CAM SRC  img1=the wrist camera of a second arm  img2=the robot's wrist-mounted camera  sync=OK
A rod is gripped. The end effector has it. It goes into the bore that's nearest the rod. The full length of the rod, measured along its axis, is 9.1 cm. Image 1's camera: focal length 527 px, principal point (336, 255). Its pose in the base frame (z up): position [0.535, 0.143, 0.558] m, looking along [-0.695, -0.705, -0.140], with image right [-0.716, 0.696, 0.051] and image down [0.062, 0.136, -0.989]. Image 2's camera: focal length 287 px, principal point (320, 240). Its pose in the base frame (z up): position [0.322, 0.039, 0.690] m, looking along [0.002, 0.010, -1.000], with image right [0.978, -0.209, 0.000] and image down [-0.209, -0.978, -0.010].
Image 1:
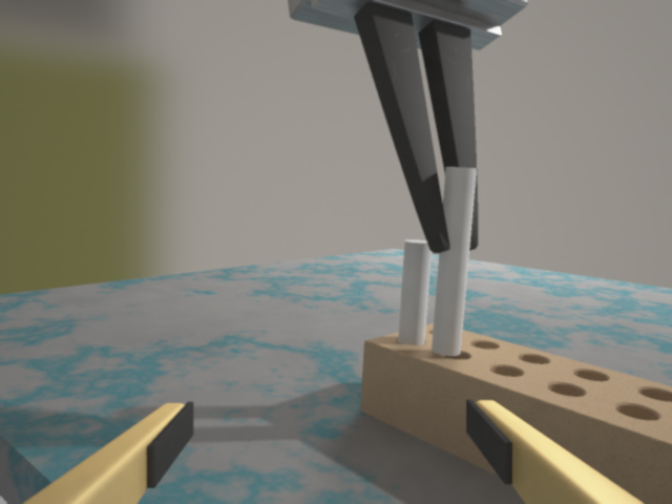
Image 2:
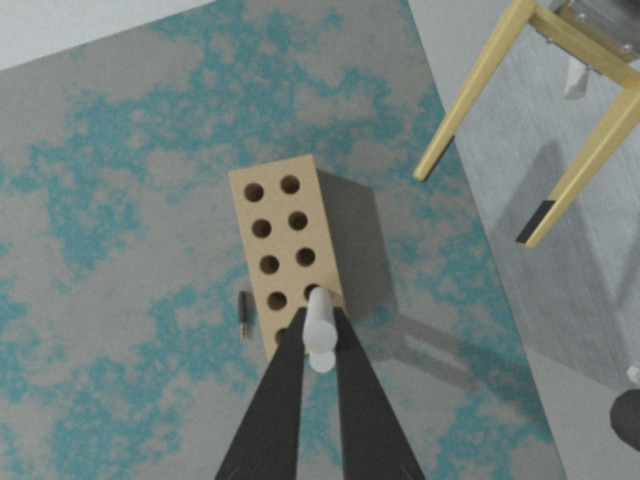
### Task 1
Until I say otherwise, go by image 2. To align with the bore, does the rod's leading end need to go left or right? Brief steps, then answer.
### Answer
Leading end at (319, 296), bore at (313, 293)
Gap along the axis ≈ 1.6 mm
Pushed straight in, it lands at (319, 296)
Its miss has a component of 6.1 px right
Scale that way ≈ 1.33 px/mm
Offset = 6.1 / 1.33 = 4.6 mm
Final answer: Left
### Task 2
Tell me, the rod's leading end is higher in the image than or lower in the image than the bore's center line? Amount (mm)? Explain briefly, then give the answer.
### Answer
Leading end at (319, 296), bore at (313, 293)
Gap along the axis ≈ 1.6 mm
Pushed straight in, it lands at (319, 296)
Its miss has a component of 2.8 px toward the bottom of the picture
Scale that way ≈ 1.33 px/mm
Offset = 2.8 / 1.33 = 2.1 mm
Final answer: Lower, 2.1 mm
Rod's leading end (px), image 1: (445, 351)
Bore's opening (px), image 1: (455, 354)
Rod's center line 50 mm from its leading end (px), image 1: (453, 253)
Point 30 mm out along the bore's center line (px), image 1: (460, 296)
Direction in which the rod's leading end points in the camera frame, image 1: [-0.05, 0.99, 0.14]
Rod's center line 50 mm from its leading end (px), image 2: (319, 313)
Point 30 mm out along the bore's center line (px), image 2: (312, 301)
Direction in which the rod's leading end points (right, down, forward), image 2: [0.00, 0.01, 1.00]
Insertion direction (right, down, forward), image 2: [0.00, 0.01, 1.00]
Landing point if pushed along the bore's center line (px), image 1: (445, 354)
